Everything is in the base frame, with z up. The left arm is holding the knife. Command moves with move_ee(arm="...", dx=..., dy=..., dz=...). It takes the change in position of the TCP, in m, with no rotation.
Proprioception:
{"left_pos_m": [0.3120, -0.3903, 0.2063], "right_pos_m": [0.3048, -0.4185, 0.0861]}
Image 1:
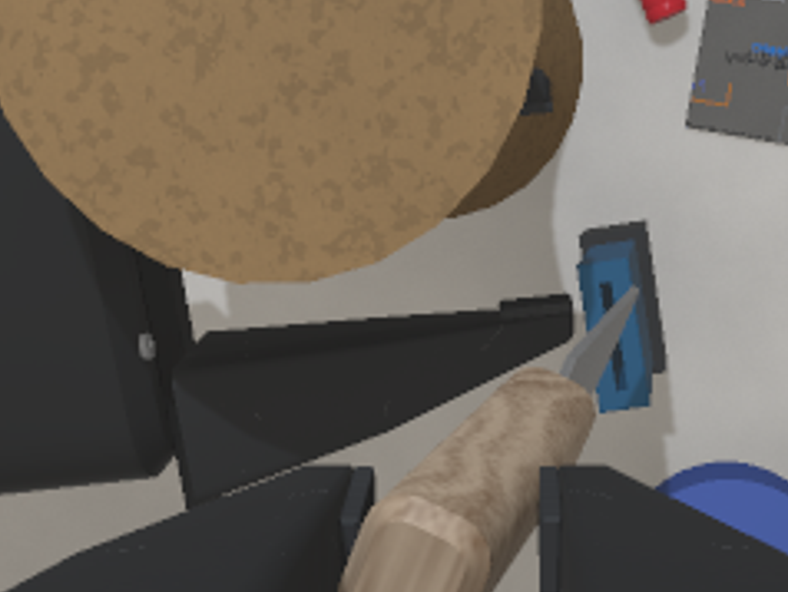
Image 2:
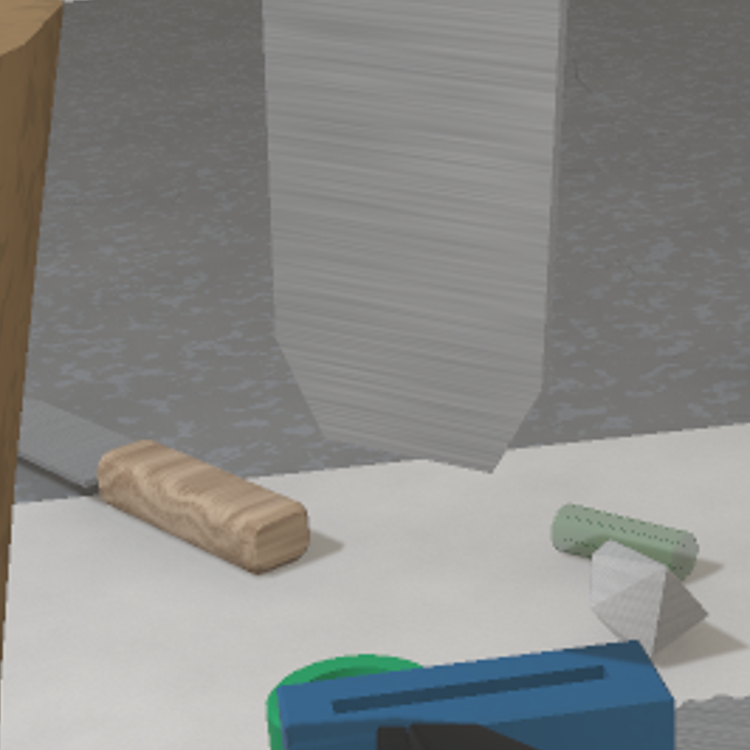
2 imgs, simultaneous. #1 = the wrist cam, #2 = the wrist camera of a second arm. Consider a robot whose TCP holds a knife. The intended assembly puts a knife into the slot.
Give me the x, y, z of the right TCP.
[0.3048, -0.4185, 0.0861]
